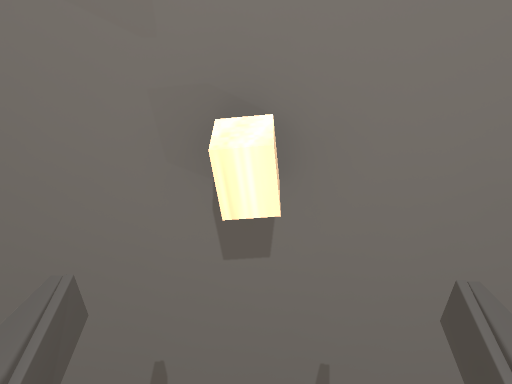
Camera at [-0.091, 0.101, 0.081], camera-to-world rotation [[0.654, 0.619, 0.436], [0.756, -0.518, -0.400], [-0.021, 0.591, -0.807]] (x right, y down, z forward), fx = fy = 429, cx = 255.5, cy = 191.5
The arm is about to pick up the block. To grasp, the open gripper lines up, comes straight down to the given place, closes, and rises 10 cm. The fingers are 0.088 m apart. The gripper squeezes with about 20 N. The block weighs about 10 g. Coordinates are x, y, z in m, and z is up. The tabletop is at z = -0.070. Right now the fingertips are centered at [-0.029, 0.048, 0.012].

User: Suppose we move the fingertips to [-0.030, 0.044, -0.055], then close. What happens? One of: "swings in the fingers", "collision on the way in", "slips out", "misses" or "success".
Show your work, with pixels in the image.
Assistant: Open fingertips: [137, 156] and [375, 158]
Their height above the table: 0.015 m
Way in: clear.
The fingers overlap it by 0.009 m from their tips.
Width at the pads: 0.022 m
Once gripped, the pads press on it head-on.
Weight: about 10 g
Center of mass: [247, 167], 0.006 m horizontally from the middle of where it's gripped
The pads can hold that.
Answer: success
